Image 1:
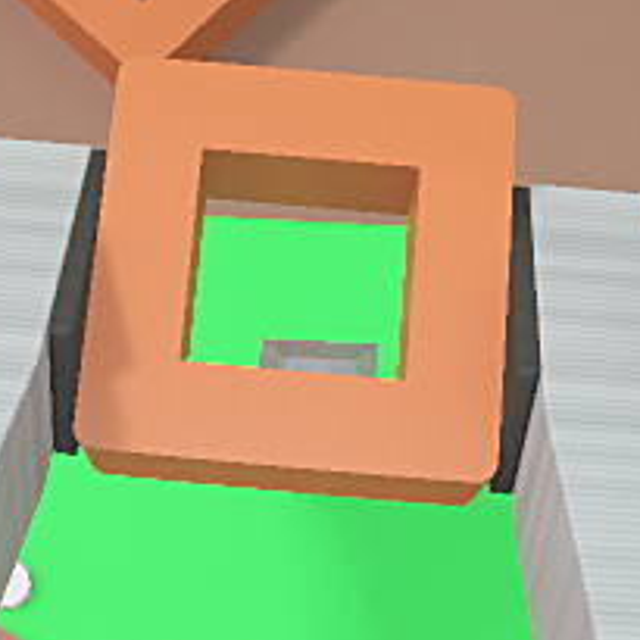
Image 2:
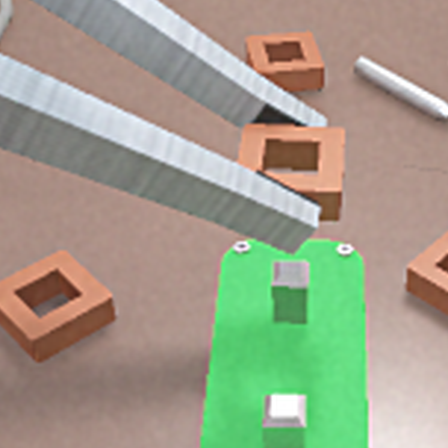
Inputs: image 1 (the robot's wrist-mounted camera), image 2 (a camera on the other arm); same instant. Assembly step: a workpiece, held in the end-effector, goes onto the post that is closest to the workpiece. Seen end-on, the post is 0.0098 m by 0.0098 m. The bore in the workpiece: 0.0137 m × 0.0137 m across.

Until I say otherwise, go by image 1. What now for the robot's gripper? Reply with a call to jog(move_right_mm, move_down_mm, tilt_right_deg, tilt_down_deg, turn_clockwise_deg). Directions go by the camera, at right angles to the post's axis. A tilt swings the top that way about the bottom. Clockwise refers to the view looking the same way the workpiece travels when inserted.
jog(2.2, 0.3, 0, 0, -2)
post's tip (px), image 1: (317, 392)
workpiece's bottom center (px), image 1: (298, 304)
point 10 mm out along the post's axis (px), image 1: (322, 364)
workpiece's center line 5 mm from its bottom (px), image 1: (300, 283)
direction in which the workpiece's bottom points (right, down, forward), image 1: [0.02, 0.32, 0.95]
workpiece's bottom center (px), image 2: (291, 187)
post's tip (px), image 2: (290, 268)
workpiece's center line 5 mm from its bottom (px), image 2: (291, 171)
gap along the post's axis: 26 mm
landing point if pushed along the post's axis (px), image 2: (291, 262)
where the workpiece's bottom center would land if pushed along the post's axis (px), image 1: (290, 389)

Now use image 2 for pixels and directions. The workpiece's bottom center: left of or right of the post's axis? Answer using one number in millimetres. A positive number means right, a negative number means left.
0

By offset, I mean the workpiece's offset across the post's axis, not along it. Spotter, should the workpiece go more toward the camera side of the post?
Yes
